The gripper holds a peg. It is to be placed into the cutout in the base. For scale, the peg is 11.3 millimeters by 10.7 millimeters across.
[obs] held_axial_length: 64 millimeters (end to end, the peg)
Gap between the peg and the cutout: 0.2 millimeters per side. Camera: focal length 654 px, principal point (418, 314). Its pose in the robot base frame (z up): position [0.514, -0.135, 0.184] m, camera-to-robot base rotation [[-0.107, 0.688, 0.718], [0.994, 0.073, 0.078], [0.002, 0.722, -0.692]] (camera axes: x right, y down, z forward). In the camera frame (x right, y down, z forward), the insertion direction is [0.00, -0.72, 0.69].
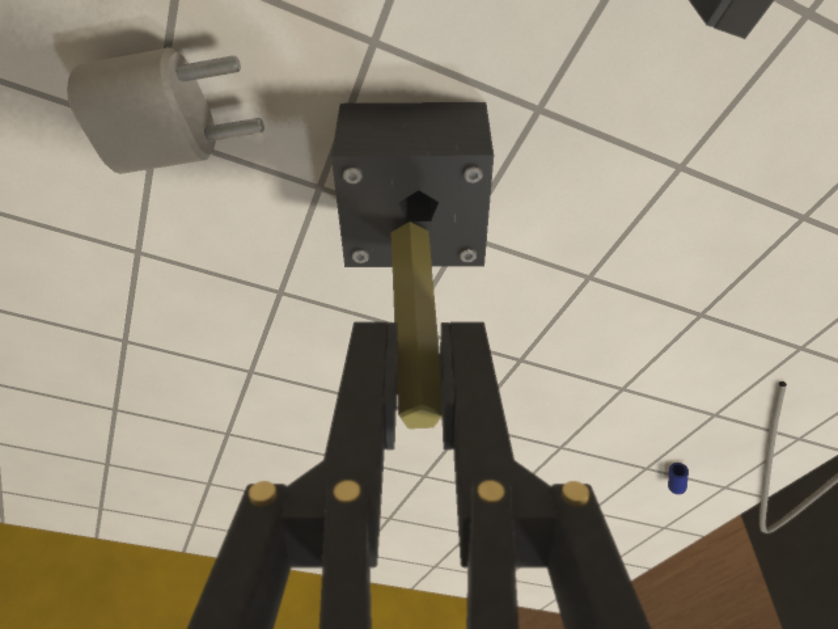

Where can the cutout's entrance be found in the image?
(418, 207)
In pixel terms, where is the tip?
(409, 234)
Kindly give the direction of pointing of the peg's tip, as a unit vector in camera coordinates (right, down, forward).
[-0.05, -0.78, 0.63]
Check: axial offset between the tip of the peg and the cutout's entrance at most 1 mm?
yes
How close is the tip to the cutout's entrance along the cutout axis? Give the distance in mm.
0.6 mm
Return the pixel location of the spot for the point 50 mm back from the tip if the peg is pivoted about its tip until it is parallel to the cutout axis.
(408, 362)
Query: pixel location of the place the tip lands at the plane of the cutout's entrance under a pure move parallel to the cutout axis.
(409, 233)
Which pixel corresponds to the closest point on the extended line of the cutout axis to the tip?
(418, 208)
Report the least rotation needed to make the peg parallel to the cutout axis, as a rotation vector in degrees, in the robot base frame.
[3, -4, 0]
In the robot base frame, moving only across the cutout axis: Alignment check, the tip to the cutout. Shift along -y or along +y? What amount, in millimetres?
+y, 1.7 mm
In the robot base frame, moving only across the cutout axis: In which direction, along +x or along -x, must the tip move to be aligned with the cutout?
-x
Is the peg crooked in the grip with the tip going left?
yes
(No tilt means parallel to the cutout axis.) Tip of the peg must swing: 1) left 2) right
2
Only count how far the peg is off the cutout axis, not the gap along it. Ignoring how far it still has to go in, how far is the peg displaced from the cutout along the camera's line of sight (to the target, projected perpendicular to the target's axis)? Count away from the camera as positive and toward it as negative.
+9.6 mm
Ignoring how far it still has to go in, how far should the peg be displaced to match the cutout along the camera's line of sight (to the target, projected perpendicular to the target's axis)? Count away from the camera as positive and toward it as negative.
-9.6 mm
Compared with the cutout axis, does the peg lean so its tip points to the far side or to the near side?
near side
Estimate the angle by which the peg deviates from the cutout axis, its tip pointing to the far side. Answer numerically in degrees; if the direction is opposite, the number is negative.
-5
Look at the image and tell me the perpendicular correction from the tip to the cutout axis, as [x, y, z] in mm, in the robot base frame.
[-9.8, 1.7, 0.0]
